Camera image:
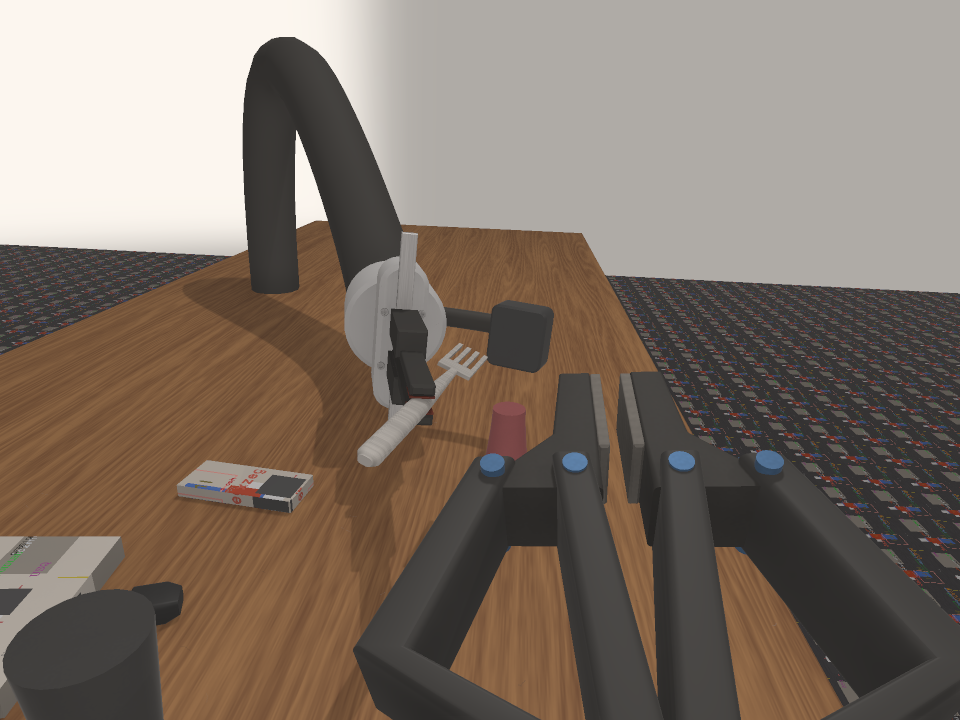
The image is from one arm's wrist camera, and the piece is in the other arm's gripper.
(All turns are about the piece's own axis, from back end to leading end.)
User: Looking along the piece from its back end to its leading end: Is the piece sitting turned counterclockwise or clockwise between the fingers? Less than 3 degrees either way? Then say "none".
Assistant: Counterclockwise
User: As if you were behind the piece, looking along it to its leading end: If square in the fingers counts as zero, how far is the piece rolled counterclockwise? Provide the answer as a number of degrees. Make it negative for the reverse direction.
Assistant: 17
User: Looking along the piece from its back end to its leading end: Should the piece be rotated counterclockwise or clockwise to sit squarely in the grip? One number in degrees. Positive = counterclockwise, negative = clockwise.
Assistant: -17
